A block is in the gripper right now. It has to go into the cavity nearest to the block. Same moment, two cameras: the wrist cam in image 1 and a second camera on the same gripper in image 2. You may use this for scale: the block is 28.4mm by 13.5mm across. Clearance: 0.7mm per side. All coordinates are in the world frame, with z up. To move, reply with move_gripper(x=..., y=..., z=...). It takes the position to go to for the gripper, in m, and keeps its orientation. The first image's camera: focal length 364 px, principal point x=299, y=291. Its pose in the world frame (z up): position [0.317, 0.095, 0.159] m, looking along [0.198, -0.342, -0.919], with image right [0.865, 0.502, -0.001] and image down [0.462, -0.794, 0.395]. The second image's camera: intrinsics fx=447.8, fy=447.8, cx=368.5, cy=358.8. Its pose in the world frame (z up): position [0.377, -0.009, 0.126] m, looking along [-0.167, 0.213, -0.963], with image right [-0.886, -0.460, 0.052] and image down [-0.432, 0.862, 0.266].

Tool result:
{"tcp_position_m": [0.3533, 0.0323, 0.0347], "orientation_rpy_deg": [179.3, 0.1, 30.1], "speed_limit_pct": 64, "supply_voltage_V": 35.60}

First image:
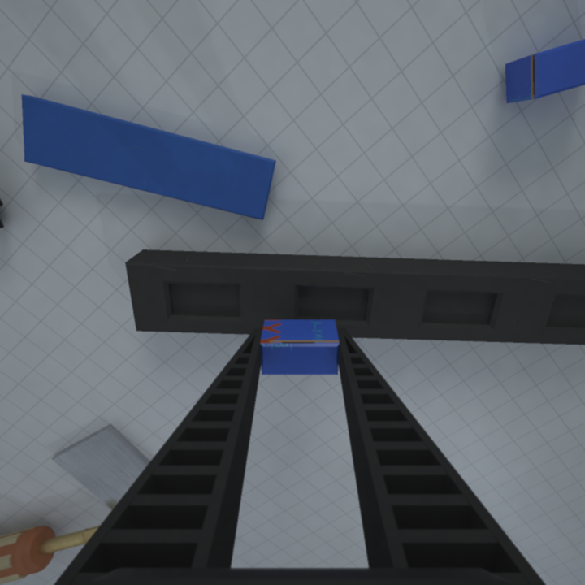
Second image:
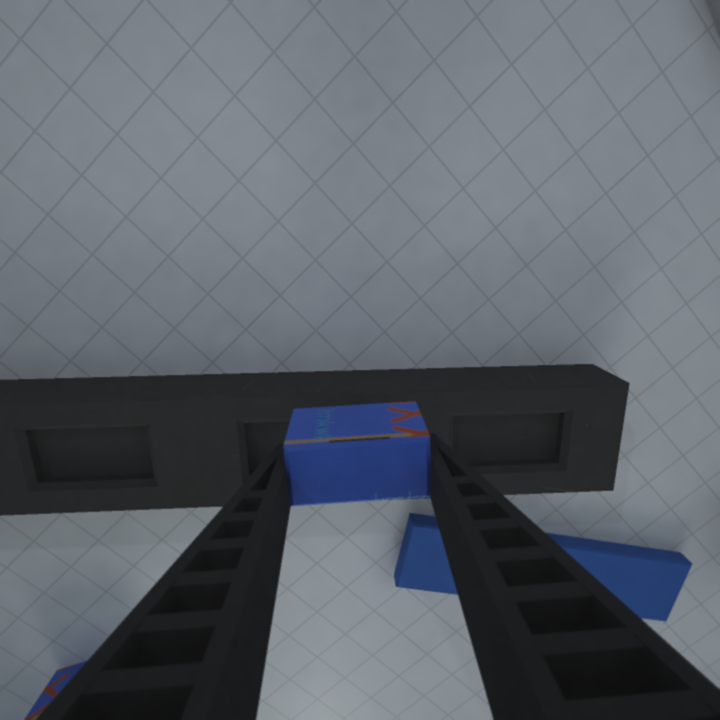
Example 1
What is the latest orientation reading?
[179.3, 0.1, 30.1]
